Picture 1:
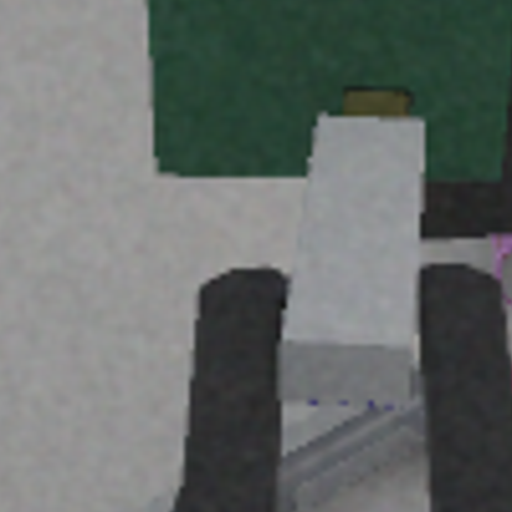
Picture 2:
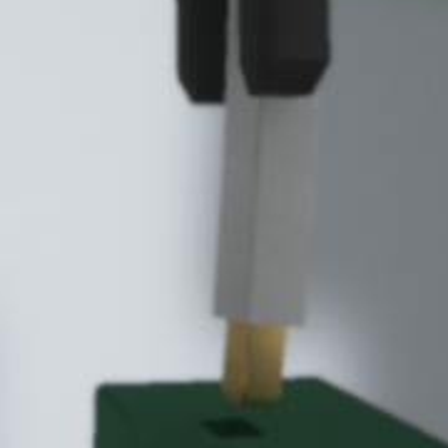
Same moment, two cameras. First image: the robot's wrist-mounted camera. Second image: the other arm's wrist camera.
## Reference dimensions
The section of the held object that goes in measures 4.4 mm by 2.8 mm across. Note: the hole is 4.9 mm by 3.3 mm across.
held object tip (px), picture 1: (375, 105)
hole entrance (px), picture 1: (376, 108)
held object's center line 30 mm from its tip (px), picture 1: (346, 364)
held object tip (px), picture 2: (248, 404)
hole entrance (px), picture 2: (231, 427)
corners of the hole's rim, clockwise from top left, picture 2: (197, 419), (242, 417), (266, 435), (218, 437)
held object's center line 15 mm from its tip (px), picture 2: (266, 179)
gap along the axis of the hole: 1.5 mm
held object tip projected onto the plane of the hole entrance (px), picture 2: (247, 425)
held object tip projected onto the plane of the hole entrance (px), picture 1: (375, 94)
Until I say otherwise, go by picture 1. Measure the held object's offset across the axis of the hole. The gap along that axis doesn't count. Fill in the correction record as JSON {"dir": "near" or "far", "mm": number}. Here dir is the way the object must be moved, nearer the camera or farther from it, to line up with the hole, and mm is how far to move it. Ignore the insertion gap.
{"dir": "far", "mm": 1.2}
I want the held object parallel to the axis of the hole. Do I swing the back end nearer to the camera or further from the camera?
further
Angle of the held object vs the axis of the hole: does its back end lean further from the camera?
no
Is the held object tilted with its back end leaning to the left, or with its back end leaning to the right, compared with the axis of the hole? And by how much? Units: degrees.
left, 4.1°
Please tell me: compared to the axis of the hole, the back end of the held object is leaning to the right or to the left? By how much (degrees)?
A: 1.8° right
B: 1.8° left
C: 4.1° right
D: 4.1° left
D
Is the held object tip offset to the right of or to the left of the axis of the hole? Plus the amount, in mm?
left, 0.1 mm
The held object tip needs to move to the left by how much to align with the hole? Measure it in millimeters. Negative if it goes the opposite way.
-0.1
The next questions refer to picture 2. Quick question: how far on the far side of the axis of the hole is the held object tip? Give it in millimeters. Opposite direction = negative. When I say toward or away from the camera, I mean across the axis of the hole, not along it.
0.6
